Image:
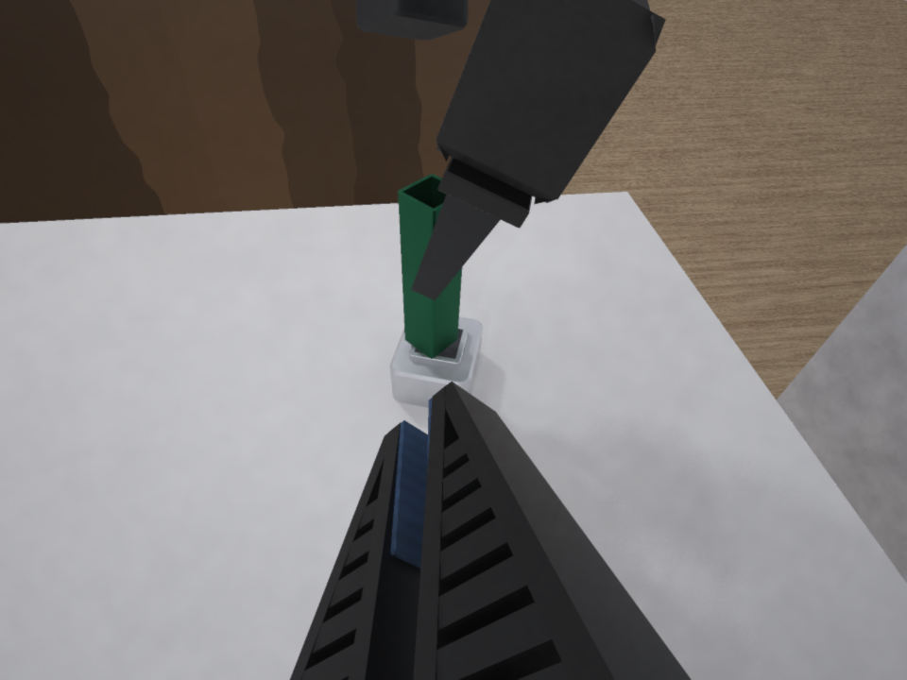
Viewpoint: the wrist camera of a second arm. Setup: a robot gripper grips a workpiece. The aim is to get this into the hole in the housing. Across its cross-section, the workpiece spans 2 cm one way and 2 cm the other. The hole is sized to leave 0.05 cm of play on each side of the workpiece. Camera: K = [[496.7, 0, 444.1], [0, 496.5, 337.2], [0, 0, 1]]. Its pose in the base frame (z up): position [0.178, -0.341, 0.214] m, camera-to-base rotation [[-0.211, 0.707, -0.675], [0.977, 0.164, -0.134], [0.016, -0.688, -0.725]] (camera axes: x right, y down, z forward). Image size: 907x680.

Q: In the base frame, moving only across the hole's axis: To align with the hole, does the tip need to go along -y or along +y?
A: +y

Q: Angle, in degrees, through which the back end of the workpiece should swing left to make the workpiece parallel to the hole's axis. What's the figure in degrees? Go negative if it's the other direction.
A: 0.6

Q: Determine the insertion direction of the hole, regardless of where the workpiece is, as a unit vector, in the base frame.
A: [0.00, 0.00, -1.00]

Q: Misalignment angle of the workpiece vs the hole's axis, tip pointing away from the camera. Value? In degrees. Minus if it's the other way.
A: 0.5

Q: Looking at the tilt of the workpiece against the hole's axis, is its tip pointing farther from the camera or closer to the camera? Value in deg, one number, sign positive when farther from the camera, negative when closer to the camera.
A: 0.5

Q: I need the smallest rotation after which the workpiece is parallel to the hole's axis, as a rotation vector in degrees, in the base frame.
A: [1, 0, 0]

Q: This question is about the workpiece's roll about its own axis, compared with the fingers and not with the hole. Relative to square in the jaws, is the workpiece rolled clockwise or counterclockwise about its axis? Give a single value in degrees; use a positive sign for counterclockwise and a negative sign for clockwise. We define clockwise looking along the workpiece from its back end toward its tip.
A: -30.4

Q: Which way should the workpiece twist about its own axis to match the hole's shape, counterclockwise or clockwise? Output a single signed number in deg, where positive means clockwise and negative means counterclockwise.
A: -30.4

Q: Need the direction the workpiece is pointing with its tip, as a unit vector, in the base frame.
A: [-0.01, -0.01, -1.00]
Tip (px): [431, 338]
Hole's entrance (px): [439, 340]
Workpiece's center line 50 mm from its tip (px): [432, 261]
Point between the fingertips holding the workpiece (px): [433, 268]
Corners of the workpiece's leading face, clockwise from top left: [403, 339], [430, 319], [458, 338], [432, 359]
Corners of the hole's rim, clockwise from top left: [424, 323], [463, 329], [455, 359], [414, 351]
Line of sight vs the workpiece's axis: 42.9°
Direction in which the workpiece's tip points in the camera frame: [-0.03, 0.68, 0.73]

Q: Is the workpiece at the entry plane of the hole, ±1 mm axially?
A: Yes
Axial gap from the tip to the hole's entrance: 0.5 mm
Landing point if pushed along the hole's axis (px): [431, 339]
